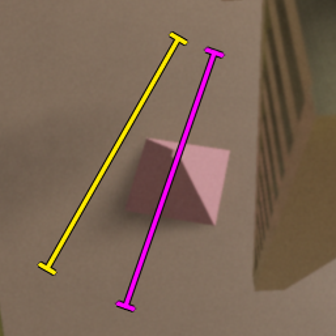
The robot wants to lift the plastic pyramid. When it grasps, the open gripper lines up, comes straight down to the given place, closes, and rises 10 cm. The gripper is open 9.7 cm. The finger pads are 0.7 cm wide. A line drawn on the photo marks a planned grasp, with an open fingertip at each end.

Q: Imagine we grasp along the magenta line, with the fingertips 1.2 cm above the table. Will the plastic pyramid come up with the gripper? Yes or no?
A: No
